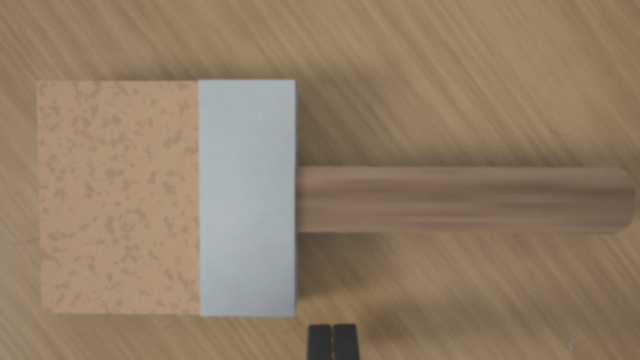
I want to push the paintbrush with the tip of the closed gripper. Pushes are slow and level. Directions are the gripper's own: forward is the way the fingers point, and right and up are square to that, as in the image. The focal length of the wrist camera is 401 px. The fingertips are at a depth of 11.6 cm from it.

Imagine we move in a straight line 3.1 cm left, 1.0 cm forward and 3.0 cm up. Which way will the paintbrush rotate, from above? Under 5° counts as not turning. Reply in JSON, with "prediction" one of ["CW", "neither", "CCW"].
{"prediction": "CW"}

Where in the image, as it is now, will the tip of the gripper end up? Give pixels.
(221, 238)

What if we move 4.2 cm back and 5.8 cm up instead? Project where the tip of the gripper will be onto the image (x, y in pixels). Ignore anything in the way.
(328, 228)

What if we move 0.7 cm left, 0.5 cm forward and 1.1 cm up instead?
(305, 301)
